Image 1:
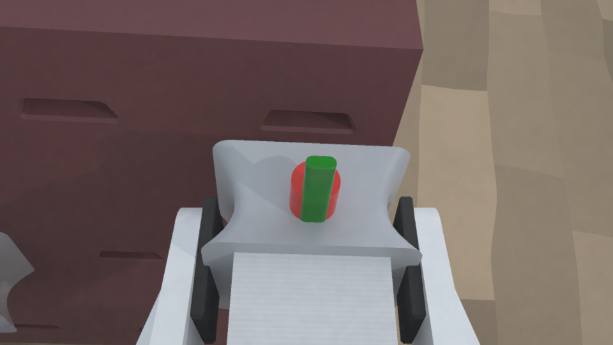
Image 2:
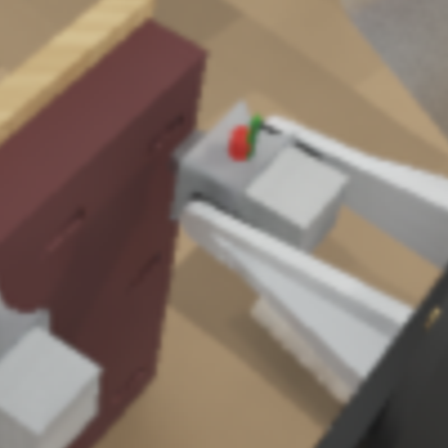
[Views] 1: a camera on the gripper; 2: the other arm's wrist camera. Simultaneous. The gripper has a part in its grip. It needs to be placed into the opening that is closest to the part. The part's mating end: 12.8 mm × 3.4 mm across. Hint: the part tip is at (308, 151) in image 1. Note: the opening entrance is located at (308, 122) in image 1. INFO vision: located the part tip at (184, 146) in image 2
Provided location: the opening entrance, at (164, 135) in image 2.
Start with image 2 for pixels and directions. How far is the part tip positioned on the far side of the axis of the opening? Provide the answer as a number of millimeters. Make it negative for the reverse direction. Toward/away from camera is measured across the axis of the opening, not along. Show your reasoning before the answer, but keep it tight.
Image 2: tip at (184, 146), opening at (164, 135)
Image 1: tip at (308, 151), opening at (308, 122)
Let g be the gap along the axis, d the offset away from image 2's camera, and s the offset downward in image 2
s ≈ 0.0 mm
In image 2 it looks 4.7 mm out along the axis: 0.94 g + 0.34 d = 4.7
In image 1 it looks 0.0 mm across the axis (right is positive): 0.58 d - 0.81 s = 0.0
Solving: g = 5.0 mm, d = 0.0 mm
Final answer: 0.0

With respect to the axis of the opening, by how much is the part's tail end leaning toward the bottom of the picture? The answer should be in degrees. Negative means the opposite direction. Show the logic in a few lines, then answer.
Tip at (184, 146)
30 mm back along its center line: (307, 218)
If it were straight, that would be at (307, 219)
The difference has a component of 0.4 px toward the top of the picture
At about 5.03 px/mm, that's 0.4 / 5.03 = 0.1 mm
Its tail end leans asin(0.1 / 30) = 0° that way
Final answer: 0
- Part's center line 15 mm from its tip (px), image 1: (308, 250)
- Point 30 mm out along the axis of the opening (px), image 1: (307, 331)
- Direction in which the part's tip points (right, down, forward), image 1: [0.00, -0.83, 0.55]
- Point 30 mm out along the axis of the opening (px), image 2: (286, 206)
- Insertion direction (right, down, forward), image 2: [-0.81, -0.49, 0.32]
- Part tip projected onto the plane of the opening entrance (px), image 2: (164, 135)
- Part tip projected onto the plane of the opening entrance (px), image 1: (308, 122)
